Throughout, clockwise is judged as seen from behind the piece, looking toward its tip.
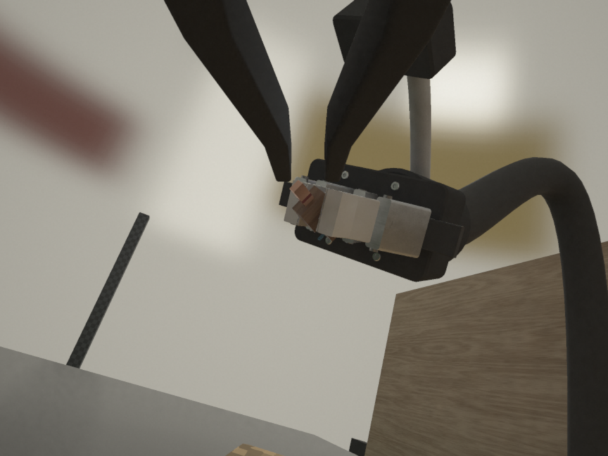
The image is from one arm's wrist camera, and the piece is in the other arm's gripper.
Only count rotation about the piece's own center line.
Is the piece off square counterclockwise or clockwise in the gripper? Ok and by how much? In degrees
counterclockwise, 19°

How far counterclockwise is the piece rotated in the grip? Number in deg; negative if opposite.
+19
